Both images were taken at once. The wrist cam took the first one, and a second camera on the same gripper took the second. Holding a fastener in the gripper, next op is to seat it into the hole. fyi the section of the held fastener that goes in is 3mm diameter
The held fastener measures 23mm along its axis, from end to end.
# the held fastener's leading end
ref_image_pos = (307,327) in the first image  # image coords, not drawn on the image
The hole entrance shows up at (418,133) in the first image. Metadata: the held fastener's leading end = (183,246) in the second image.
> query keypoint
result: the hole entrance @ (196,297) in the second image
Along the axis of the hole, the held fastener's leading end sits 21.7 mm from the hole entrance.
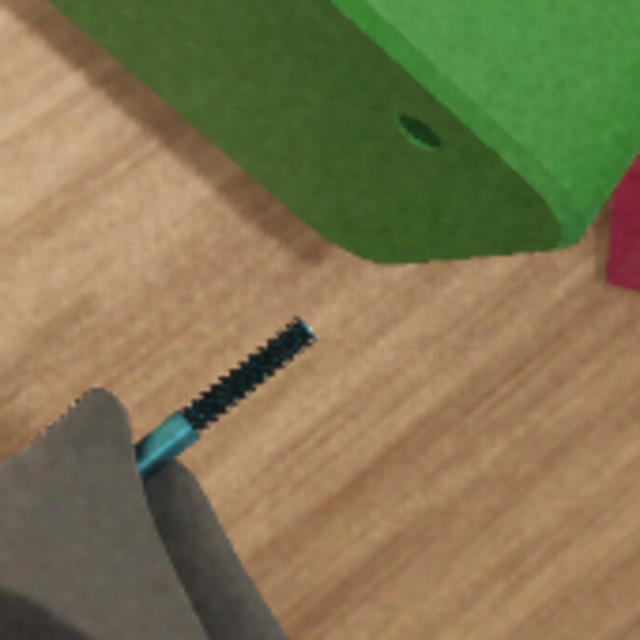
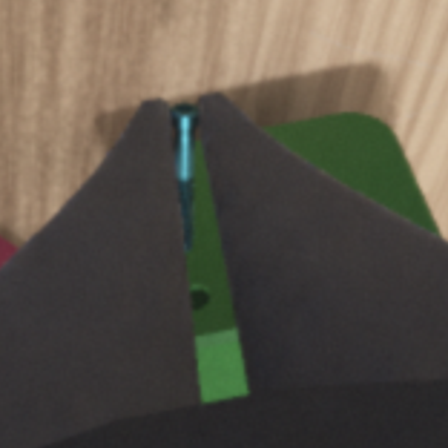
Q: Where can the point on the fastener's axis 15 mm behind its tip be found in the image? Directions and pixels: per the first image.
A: (160,447)

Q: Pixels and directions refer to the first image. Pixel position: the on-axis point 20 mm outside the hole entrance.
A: (289,316)

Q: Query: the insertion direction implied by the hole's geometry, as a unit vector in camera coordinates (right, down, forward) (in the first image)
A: [0.58, -0.78, 0.23]

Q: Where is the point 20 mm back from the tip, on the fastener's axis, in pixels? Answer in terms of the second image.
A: (184,124)

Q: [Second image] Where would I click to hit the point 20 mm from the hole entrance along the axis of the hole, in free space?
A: (177,220)

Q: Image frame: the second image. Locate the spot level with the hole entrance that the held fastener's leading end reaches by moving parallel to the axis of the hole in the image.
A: (204,331)

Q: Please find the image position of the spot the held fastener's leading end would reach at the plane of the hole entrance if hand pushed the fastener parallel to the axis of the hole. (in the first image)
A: (454,118)

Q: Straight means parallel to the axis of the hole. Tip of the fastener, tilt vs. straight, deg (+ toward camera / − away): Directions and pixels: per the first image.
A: 12°

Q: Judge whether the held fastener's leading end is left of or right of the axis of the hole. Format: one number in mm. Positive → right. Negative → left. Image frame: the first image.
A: 2

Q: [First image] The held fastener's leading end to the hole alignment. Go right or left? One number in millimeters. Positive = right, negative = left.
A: -2

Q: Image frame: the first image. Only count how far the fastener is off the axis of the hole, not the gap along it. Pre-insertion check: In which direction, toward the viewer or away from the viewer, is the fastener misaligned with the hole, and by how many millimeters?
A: Toward the viewer, 7 mm

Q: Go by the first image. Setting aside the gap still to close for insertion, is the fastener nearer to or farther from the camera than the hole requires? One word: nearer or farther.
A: nearer

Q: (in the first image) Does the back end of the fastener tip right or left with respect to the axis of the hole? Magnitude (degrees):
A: left, 16°

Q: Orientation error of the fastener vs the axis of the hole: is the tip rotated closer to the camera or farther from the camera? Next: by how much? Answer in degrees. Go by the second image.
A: closer, 15°
